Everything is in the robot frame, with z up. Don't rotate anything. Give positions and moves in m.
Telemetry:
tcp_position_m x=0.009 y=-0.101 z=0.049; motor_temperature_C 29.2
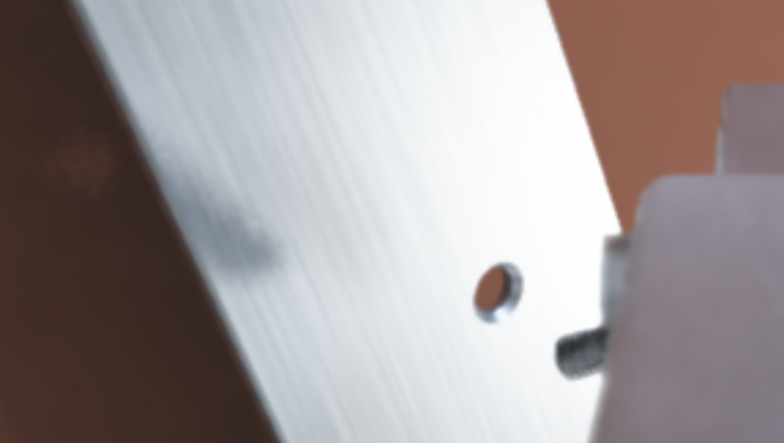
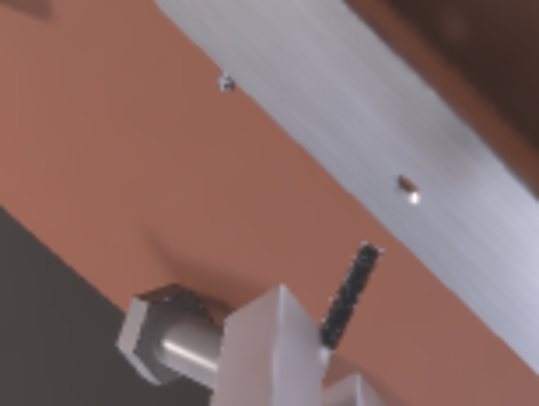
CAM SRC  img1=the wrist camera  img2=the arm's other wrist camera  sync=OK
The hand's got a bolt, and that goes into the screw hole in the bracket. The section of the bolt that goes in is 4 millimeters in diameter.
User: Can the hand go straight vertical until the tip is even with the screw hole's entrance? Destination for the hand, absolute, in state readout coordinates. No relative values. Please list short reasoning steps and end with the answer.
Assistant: Now at x=0.009 y=-0.101 z=0.049
Move by x=0.000 y=0.000 z=-0.013
x: 0.009 + 0.000 = 0.009
y: -0.101 + 0.000 = -0.101
z: 0.049 - 0.013 = 0.036
=> x=0.009 y=-0.101 z=0.036

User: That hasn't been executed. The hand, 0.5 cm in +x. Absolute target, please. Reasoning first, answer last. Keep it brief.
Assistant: Now at x=0.009 y=-0.101 z=0.049
Move by x=0.005 y=0.000 z=0.000
x: 0.009 + 0.005 = 0.014
y: -0.101 + 0.000 = -0.101
z: 0.049 + 0.000 = 0.049
=> x=0.014 y=-0.101 z=0.049

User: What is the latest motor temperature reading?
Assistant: 29.2 C
